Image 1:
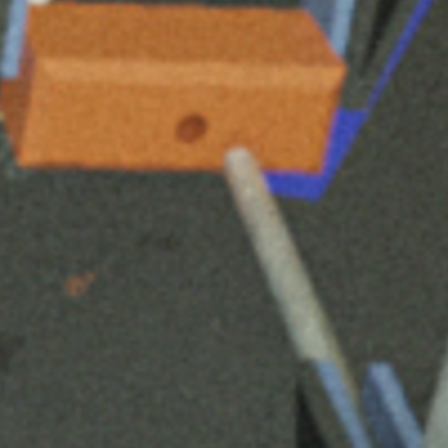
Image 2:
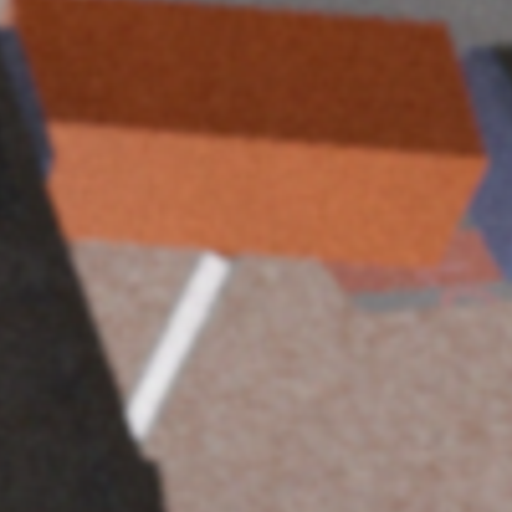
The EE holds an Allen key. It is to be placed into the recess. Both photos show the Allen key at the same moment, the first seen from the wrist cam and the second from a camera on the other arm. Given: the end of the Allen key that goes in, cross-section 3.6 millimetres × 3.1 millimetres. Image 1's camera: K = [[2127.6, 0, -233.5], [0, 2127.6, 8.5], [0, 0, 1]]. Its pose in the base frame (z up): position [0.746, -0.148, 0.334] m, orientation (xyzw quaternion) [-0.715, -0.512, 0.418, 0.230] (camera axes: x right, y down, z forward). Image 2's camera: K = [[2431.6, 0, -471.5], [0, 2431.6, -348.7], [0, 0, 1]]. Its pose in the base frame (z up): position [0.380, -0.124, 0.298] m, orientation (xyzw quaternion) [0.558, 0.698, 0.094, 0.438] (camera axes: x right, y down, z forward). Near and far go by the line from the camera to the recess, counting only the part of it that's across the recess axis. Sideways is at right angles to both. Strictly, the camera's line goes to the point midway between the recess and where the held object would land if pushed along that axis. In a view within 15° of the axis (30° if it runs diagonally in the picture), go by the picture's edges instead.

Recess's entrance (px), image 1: (191, 128)
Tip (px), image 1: (237, 160)
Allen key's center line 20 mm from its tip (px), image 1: (280, 261)
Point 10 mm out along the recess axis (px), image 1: (215, 174)
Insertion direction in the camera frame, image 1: [-0.08, -0.45, 0.89]
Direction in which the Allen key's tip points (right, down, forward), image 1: [-0.02, -0.46, 0.89]
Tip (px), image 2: (224, 245)
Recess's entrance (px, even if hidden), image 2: (203, 191)
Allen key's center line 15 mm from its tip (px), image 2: (175, 344)
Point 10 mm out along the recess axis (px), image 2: (177, 263)
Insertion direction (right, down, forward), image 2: [0.05, -0.76, -0.64]
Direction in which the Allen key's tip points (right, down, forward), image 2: [0.11, -0.75, -0.65]
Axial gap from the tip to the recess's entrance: 6.9 mm
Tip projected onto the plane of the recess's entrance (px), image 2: (244, 195)
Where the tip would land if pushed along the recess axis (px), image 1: (220, 128)

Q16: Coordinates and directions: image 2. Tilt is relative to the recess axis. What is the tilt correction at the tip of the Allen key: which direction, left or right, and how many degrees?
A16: Left, 3°

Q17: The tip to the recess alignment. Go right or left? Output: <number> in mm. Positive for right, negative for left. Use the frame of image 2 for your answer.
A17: -3.1

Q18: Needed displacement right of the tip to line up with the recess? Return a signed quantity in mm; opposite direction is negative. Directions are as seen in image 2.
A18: -3.1

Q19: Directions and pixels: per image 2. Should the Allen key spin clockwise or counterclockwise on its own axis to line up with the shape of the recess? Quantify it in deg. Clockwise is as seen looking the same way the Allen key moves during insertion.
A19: Hard to tell from this view: somewhere between 23° clockwise and 14° counterclockwise. A closer look or another angle would help.
